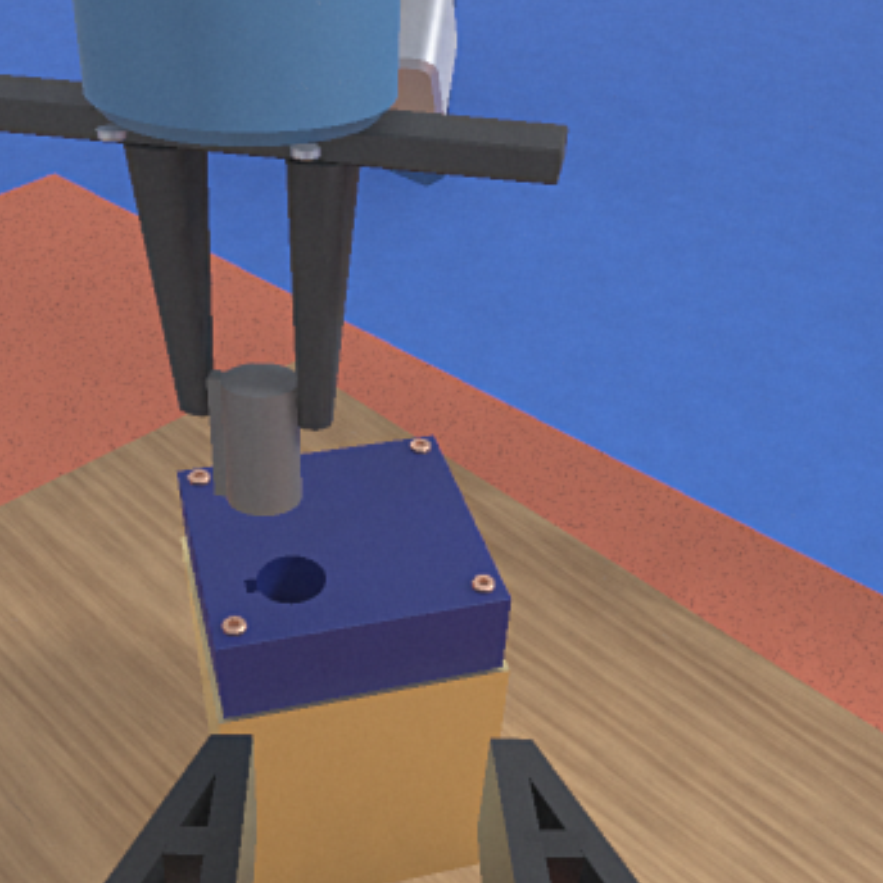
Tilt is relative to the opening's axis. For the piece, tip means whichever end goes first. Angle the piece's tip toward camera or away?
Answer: away
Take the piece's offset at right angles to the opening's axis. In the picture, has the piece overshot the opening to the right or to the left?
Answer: It has overshot to the left.
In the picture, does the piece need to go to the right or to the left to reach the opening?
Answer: It needs to go to the right.
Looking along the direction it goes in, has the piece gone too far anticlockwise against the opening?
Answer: No
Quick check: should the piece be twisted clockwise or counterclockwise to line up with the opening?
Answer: counterclockwise
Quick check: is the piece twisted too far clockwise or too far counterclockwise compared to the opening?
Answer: clockwise
